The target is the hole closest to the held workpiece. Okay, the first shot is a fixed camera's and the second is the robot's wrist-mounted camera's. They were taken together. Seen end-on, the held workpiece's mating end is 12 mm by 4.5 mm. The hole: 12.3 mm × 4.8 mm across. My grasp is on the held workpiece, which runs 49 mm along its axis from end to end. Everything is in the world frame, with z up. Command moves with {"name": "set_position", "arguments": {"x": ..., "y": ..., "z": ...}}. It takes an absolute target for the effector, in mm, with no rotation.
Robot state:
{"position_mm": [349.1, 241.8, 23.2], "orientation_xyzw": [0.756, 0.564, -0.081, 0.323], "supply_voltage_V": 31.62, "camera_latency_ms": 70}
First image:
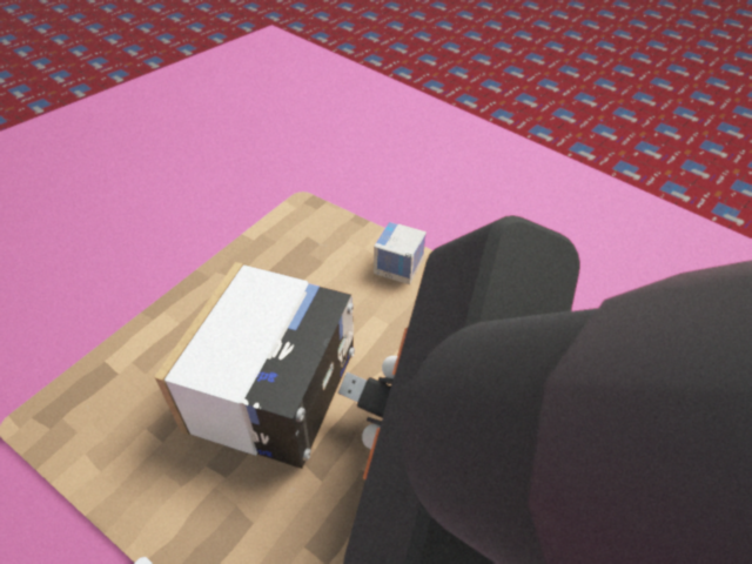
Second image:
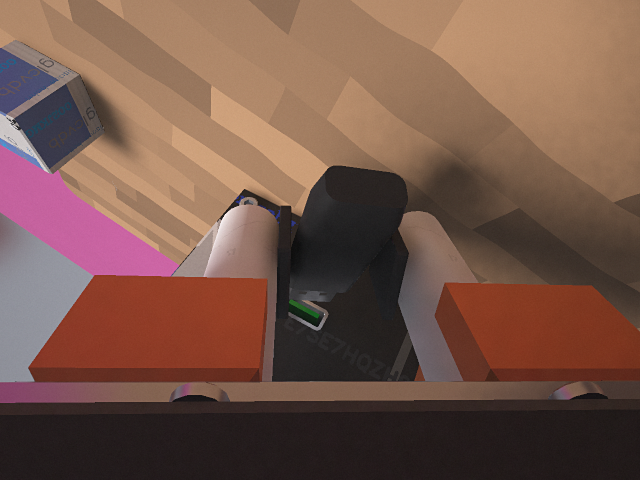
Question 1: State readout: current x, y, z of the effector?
[349.1, 241.8, 23.2]
